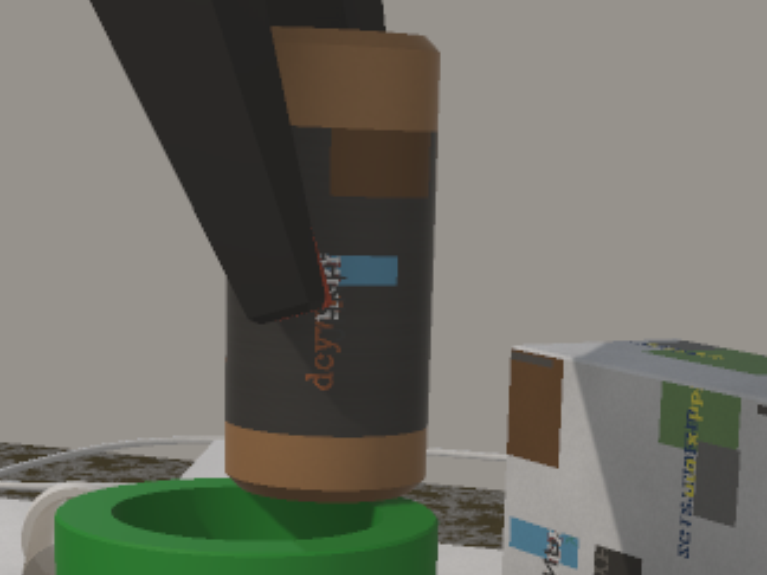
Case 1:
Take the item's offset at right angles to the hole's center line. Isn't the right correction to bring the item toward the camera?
Yes
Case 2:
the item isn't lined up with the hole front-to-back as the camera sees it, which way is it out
back, away from the camera
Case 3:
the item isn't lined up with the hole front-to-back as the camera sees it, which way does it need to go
forward, toward the camera
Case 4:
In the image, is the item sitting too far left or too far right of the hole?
Right
